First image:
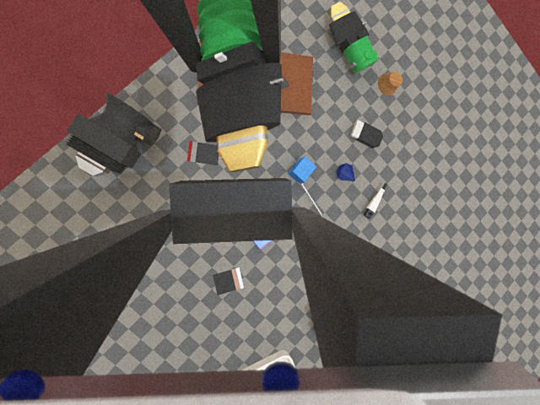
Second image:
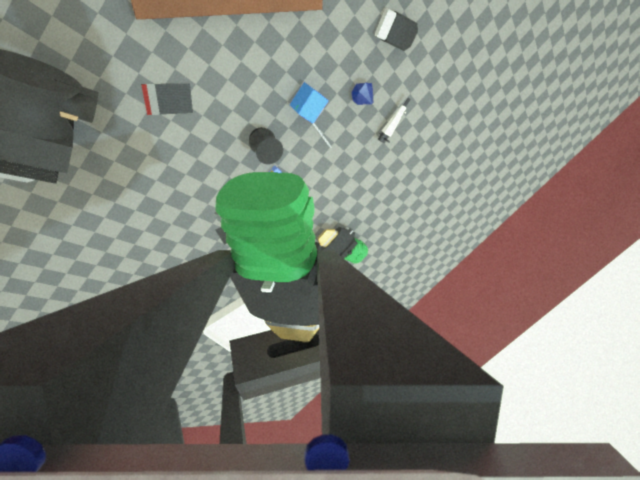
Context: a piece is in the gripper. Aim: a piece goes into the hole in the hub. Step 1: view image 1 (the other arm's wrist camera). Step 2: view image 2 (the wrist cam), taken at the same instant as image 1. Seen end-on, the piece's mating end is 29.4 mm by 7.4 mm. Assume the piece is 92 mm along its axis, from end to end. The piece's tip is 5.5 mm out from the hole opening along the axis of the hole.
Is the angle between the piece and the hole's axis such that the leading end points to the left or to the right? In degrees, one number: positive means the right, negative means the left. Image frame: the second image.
+5.4

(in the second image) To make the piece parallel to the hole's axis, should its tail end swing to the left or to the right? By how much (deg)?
right, 5.4°

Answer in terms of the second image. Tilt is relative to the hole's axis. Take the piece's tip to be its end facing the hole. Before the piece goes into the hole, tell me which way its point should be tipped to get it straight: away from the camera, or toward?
Away

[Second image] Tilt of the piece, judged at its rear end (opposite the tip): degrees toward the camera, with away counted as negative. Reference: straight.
-12.7°

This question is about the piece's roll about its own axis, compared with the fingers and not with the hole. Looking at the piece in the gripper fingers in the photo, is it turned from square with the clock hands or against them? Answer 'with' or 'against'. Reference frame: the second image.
with

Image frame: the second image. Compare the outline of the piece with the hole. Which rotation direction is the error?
Clockwise

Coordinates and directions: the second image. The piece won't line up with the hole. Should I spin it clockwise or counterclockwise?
Spin it 28.2° counterclockwise.

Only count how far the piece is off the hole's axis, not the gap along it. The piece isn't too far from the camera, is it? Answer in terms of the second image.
Yes, it is.

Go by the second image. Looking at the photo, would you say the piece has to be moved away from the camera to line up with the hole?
No

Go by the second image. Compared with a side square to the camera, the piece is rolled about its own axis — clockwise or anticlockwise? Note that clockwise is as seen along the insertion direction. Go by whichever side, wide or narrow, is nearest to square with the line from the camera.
clockwise

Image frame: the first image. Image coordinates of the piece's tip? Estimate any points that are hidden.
(244, 169)

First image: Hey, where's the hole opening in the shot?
(241, 180)

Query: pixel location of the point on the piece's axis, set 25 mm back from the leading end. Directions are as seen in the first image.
(240, 122)

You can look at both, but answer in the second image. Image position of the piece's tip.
(295, 336)

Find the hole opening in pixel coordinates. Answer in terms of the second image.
(294, 345)

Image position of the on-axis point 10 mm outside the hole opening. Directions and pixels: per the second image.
(293, 337)

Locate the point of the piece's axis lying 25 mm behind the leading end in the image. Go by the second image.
(287, 306)

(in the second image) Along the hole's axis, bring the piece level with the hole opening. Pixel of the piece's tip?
(295, 340)

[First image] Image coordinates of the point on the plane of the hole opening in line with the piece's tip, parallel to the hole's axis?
(244, 180)

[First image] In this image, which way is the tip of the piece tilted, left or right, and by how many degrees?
Right, 3.0 degrees

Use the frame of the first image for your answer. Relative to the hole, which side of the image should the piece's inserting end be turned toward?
Left
